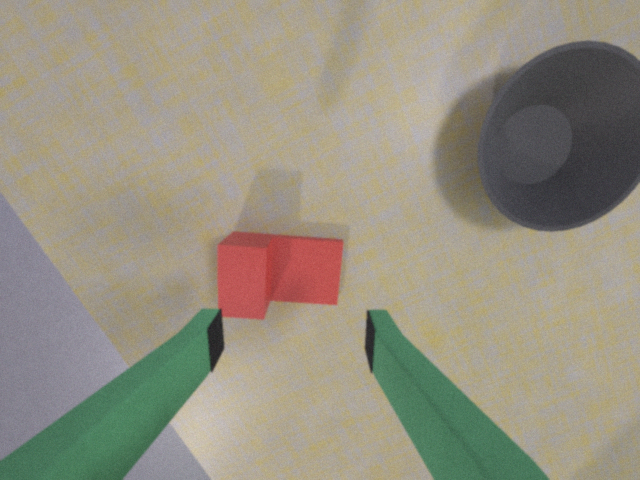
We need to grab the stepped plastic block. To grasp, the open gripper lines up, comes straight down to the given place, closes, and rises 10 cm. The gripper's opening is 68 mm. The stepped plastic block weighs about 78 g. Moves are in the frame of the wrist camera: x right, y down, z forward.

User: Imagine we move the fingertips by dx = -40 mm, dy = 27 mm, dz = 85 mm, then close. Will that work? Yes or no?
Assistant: No
